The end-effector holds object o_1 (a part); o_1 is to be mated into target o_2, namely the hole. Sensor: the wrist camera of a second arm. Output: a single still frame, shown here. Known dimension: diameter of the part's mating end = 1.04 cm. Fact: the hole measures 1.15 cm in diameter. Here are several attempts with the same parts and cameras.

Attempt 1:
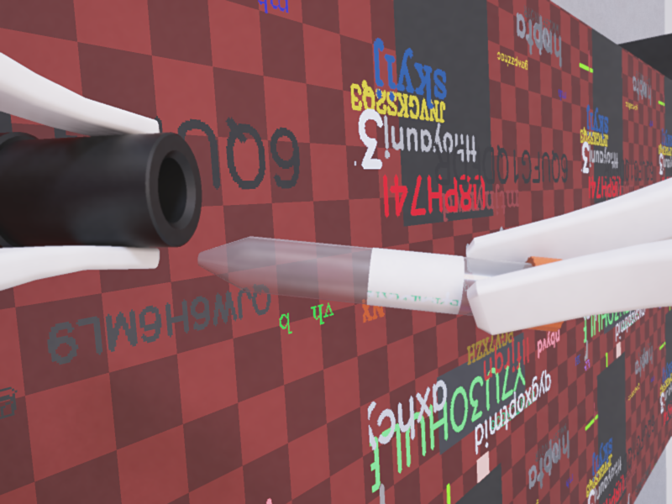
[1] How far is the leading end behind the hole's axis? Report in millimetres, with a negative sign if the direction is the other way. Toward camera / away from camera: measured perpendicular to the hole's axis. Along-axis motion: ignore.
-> +7
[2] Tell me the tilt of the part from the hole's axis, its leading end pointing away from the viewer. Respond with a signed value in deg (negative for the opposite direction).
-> -6
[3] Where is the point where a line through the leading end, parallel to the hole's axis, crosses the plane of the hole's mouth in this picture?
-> (198, 259)

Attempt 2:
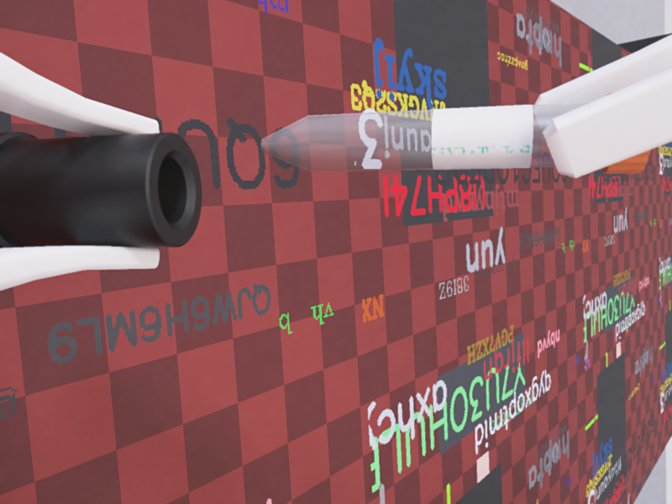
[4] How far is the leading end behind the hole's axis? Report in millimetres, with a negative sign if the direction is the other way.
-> +13
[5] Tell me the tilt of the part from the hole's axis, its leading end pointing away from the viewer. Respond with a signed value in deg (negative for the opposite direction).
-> +2
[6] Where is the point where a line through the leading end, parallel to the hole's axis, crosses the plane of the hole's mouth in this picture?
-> (207, 148)

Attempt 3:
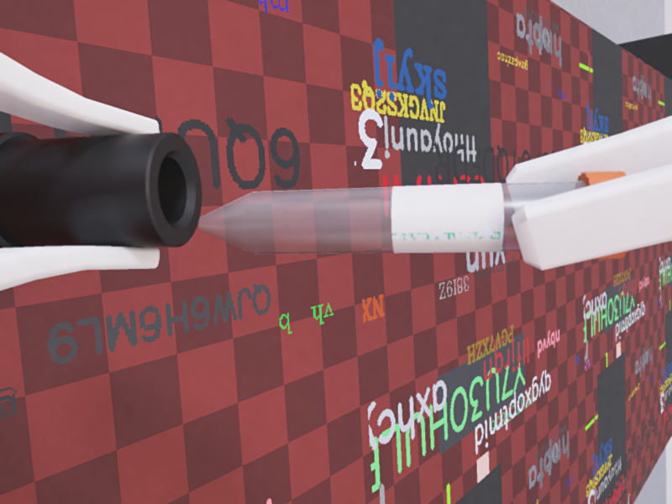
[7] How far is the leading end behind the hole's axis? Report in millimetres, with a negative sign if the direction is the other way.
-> -4
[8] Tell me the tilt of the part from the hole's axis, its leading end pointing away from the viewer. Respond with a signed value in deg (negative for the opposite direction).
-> -2
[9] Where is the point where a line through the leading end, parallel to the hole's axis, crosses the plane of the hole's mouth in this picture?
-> (169, 224)
